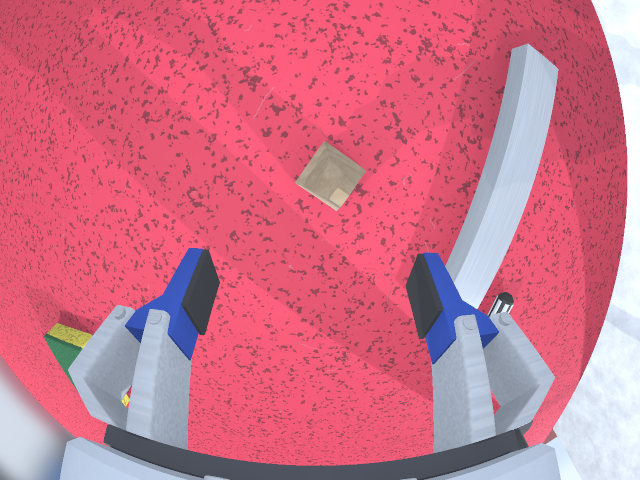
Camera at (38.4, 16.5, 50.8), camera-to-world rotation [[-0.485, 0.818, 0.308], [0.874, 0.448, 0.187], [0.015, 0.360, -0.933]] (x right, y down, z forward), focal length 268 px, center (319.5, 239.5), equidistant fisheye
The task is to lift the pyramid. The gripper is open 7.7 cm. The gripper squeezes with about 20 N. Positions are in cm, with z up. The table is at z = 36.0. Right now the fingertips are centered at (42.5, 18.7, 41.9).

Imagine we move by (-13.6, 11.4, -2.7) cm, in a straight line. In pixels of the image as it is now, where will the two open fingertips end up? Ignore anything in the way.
(543, 132) and (604, 157)

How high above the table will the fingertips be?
3.2 cm

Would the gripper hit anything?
Yes
